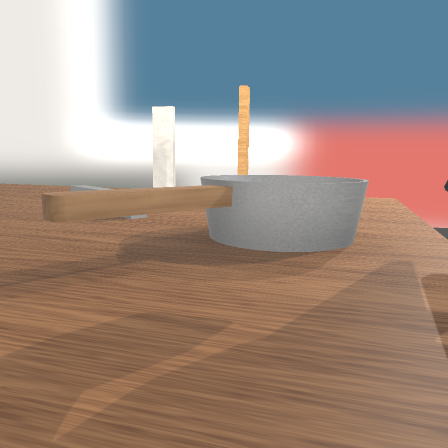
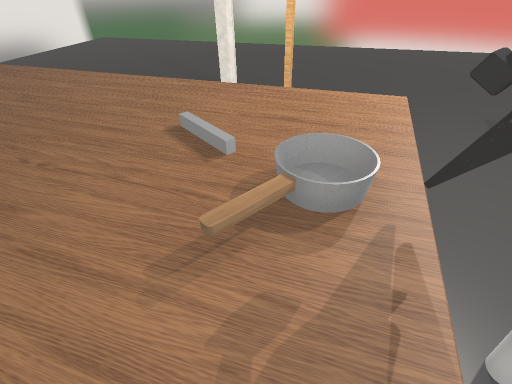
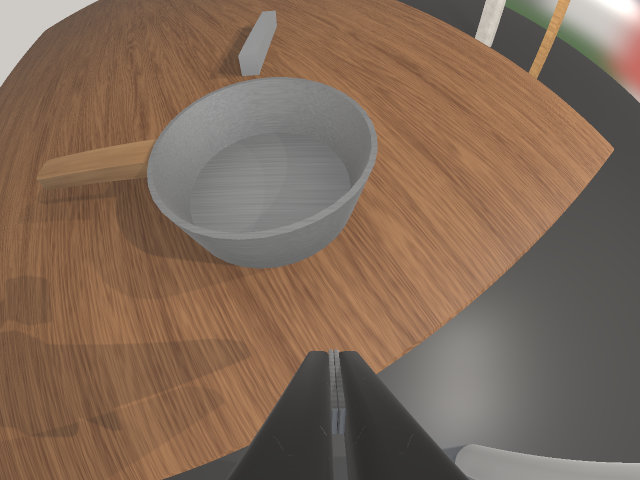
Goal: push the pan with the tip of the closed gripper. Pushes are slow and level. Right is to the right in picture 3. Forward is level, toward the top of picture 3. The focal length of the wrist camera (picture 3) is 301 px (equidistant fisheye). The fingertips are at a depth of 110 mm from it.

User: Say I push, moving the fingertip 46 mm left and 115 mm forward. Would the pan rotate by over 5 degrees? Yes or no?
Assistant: No

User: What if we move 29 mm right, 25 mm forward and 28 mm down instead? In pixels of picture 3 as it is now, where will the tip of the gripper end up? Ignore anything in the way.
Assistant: [386, 315]

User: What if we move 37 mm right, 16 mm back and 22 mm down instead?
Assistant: [412, 393]

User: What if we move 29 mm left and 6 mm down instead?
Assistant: [262, 359]

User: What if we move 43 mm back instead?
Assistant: [333, 467]

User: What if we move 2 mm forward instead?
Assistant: [332, 353]

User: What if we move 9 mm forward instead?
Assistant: [332, 337]

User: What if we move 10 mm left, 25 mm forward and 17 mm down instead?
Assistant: [310, 310]

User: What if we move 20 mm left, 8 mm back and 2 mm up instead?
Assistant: [279, 378]
